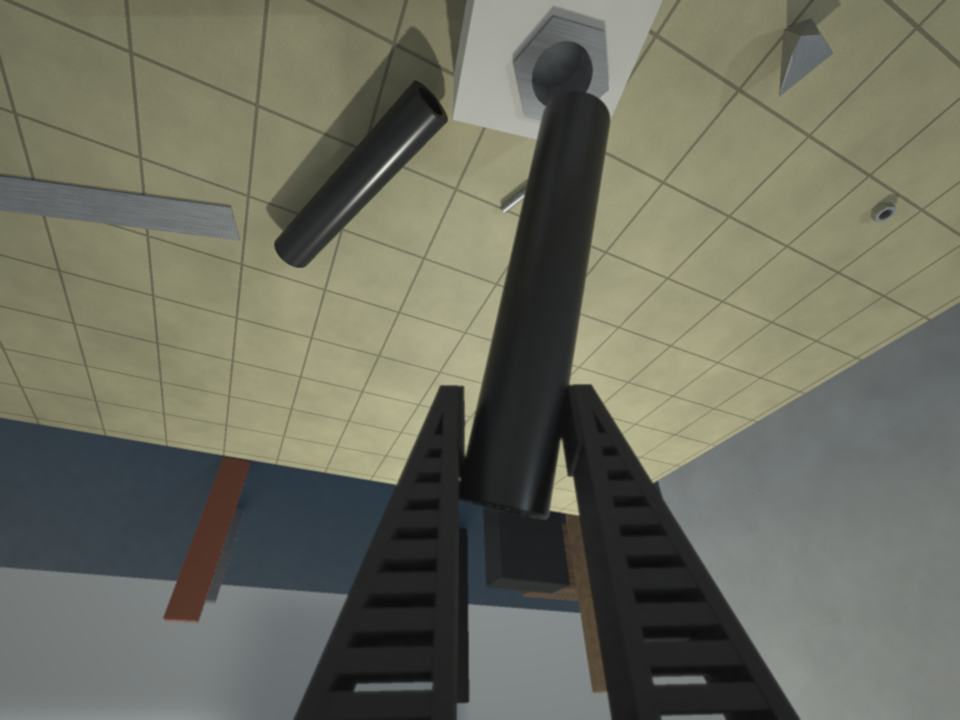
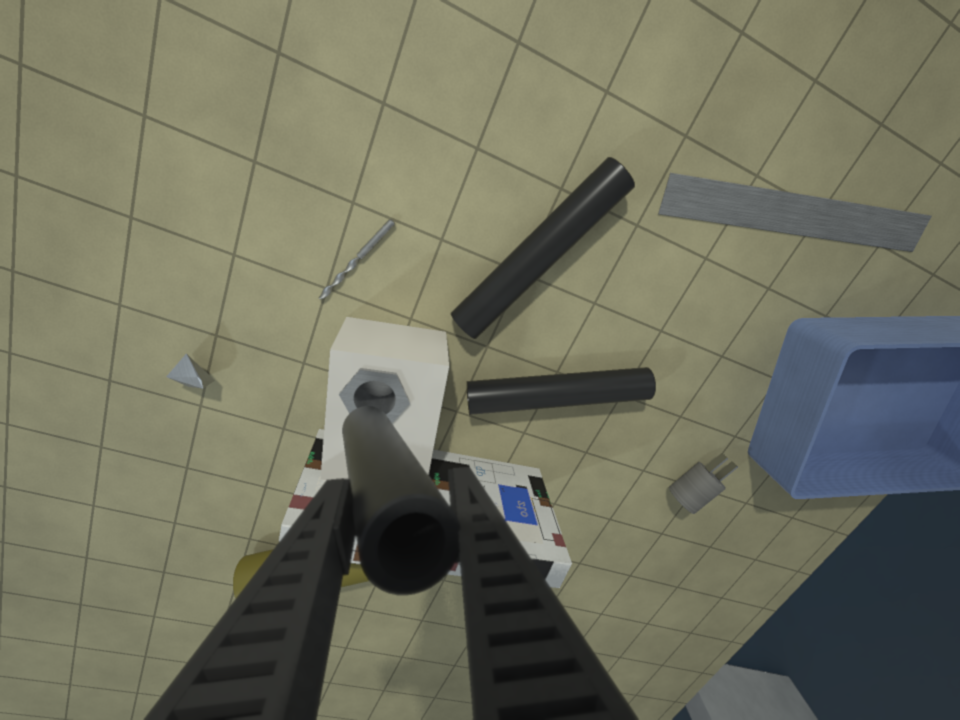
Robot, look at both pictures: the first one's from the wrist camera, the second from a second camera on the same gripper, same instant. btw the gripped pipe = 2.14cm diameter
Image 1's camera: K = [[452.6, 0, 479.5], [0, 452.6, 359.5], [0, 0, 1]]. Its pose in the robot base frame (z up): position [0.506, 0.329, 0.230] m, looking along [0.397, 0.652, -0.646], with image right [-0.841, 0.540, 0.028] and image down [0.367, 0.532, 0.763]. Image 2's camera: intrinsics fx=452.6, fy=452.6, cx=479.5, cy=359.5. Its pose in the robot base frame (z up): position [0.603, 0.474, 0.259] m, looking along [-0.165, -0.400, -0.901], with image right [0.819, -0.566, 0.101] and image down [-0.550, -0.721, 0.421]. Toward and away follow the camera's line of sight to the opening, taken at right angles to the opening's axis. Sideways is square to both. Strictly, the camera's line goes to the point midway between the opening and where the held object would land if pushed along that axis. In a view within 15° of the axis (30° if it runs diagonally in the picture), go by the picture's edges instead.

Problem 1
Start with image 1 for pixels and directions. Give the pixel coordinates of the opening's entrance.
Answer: (562, 76)

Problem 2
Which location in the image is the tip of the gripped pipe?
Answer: (575, 122)

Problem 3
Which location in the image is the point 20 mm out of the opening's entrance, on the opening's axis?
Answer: (570, 98)

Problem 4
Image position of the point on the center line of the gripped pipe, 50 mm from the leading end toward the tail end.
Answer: (549, 256)

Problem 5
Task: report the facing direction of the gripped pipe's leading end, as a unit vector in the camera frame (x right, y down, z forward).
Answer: [0.21, -0.92, 0.33]

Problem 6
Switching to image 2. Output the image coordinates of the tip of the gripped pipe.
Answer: (366, 429)

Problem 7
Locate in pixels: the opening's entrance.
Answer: (374, 399)

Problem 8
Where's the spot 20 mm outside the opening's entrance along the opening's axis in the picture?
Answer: (370, 420)

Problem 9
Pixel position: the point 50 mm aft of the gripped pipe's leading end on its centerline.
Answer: (378, 458)

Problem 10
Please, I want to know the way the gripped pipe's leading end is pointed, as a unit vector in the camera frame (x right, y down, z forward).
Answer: [-0.32, -0.06, 0.95]

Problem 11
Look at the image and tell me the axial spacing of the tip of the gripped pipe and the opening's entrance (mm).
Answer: 31.8 mm

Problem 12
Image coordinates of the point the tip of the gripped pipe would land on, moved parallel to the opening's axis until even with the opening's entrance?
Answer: (374, 395)

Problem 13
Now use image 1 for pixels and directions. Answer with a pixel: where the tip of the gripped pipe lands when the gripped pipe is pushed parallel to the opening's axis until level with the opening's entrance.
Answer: (560, 84)

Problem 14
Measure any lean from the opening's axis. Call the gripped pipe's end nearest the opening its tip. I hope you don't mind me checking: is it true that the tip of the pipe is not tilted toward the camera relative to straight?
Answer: No

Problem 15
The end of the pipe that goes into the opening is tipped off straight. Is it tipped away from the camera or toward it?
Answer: toward

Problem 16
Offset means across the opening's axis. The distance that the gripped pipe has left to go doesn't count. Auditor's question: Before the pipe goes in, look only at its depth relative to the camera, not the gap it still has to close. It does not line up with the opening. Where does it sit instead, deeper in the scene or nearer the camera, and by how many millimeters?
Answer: Deeper in the scene, 2.1 mm

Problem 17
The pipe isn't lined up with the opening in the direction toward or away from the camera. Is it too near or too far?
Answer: Too far

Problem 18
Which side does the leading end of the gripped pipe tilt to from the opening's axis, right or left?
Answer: Right

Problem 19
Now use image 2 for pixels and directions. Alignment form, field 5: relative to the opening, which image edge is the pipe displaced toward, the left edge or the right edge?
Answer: Left edge

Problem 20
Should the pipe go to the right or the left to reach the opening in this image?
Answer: The right
